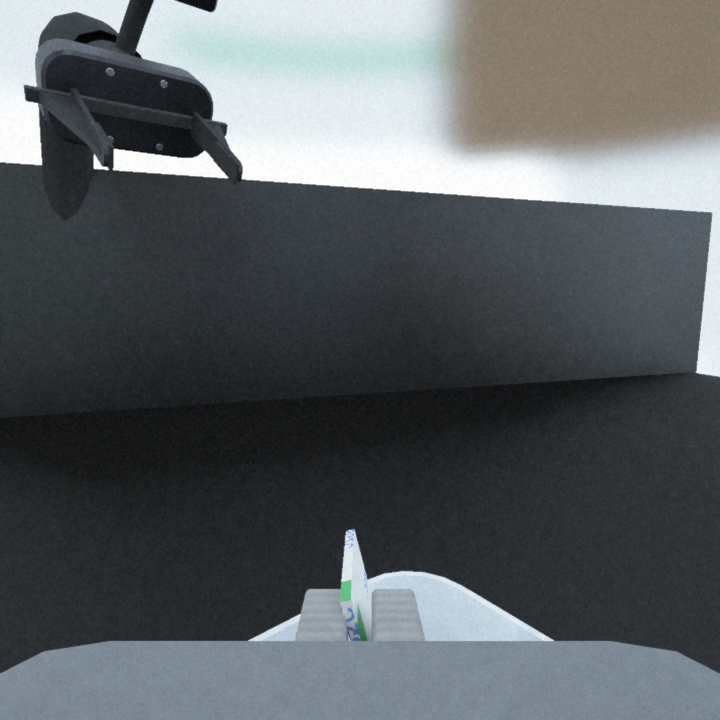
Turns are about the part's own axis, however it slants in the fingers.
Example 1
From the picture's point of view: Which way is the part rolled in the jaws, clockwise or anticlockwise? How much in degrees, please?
14° anticlockwise
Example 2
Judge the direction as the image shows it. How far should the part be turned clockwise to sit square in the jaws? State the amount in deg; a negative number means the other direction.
14
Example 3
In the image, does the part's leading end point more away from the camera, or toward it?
away
